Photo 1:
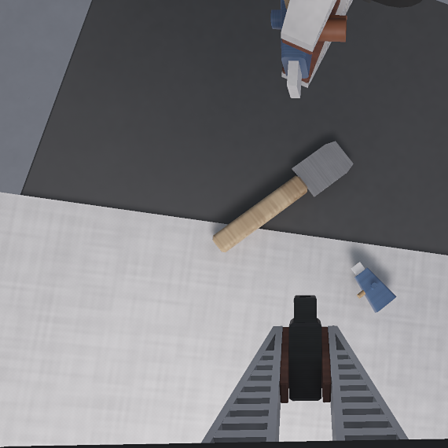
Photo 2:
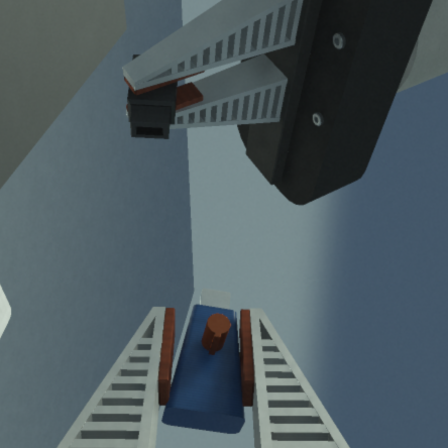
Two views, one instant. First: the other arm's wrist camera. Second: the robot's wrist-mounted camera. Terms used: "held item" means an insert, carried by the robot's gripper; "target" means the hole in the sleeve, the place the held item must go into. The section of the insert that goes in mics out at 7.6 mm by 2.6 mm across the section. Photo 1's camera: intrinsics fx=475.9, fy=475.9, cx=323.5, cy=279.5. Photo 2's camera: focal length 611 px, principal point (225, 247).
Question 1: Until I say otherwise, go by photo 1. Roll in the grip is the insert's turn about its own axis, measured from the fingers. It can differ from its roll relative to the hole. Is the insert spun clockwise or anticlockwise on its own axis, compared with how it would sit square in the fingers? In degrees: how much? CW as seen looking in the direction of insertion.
9° clockwise
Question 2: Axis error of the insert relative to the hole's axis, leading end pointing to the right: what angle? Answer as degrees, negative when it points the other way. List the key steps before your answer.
Leading end at (293, 92)
10 mm back along its center line: (296, 55)
If it were straight, that would be at (293, 53)
The difference has a component of 2.8 px to the right
At about 3.78 px/mm, that's 2.8 / 3.78 = 0.7 mm
Its rear end leans asin(0.7 / 10) = 4° that way, so its leading end points to the left
Answer: -4
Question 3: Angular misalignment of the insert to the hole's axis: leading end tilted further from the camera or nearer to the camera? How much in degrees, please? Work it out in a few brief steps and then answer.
Leading end at (293, 92)
10 mm back along its center line: (296, 55)
If it were straight, that would be at (293, 53)
The difference has a component of 1.3 px further from the camera
At about 1.64 px/mm, that's 1.3 / 1.64 = 0.8 mm
Its rear end leans asin(0.8 / 10) = 5° that way, so its leading end points nearer to the camera
Answer: 5° nearer
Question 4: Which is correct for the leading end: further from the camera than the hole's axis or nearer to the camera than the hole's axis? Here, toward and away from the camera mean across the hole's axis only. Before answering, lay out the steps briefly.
Photo 1: leading end at (293, 92), hole at (305, 296)
Photo 2: leading end at (215, 292), hole at (149, 131)
Let g be the gap along the axis, d the offset away from photo 1's camera, and s the offset to the right in photo 1
s ≈ -3.1 mm
In photo 1 it looks 54.1 mm out along the axis: 1.0 g + 0.07 d = 54.1
In photo 2 it looks 21.5 mm across the axis (right is positive): -0.99 d - 0.11 s = 21.5
Solving: g = 55.6 mm, d = -21.4 mm
Answer: nearer
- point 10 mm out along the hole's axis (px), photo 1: (305, 264)
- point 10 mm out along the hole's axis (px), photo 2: (147, 154)
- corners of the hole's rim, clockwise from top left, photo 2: (135, 126), (163, 127), (163, 135), (136, 134)
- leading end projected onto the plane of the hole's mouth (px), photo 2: (217, 141)
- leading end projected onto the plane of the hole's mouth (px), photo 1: (294, 302)
